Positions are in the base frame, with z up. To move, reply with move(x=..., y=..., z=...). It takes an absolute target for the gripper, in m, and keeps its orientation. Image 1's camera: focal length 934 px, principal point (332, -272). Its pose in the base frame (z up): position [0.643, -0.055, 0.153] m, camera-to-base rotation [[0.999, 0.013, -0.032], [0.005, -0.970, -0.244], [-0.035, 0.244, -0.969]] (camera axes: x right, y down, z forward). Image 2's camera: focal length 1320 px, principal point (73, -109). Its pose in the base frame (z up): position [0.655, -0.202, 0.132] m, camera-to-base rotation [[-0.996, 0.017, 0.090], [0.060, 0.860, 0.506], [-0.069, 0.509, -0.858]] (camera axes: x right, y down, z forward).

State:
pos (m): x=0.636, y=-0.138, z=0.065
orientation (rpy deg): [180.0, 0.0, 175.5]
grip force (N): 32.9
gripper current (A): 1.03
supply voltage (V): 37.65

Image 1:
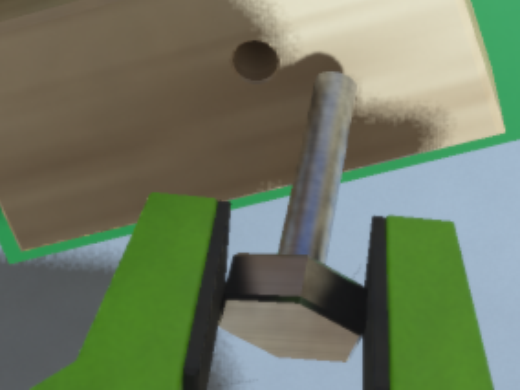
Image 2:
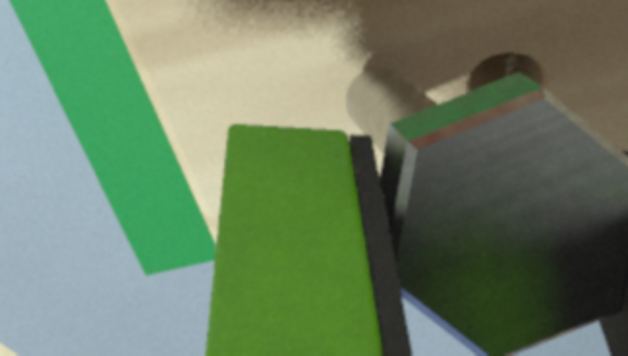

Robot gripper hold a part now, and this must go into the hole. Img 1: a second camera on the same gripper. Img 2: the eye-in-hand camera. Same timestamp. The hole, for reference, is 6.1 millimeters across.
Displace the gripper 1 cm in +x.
move(x=0.646, y=-0.138, z=0.065)
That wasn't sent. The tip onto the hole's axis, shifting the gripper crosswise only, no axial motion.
move(x=0.625, y=-0.137, z=0.065)
